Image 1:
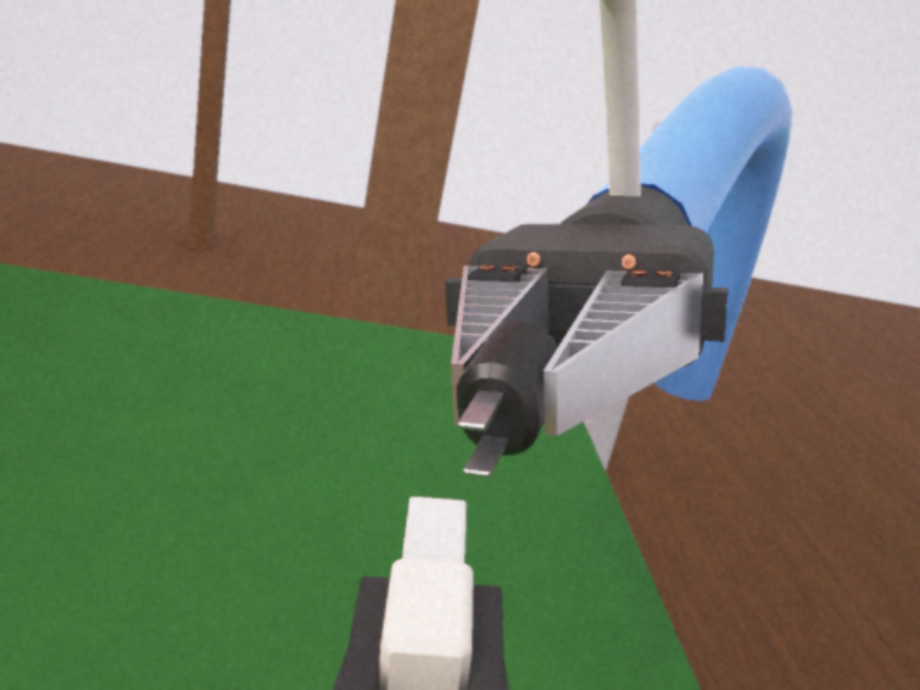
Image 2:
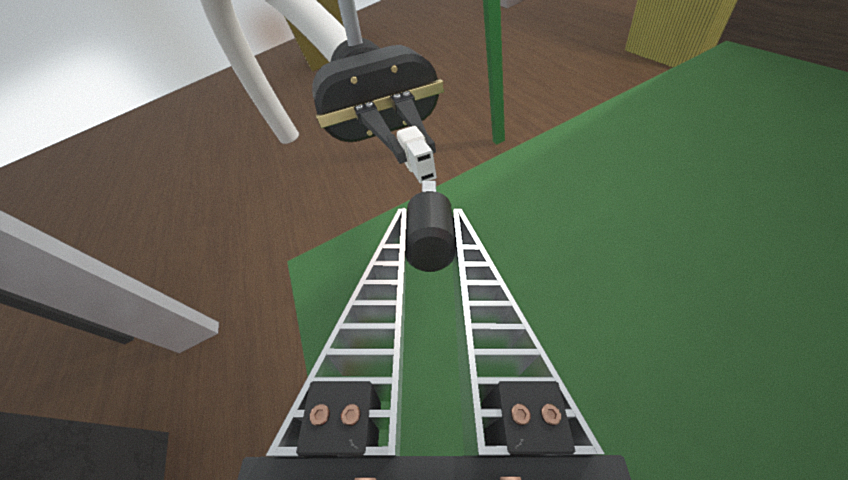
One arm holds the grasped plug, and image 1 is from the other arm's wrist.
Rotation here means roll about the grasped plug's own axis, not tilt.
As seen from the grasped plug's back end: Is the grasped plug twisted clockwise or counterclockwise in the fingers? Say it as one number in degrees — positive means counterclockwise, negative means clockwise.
0

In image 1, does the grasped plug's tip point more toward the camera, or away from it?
toward

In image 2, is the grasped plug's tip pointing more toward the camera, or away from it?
away
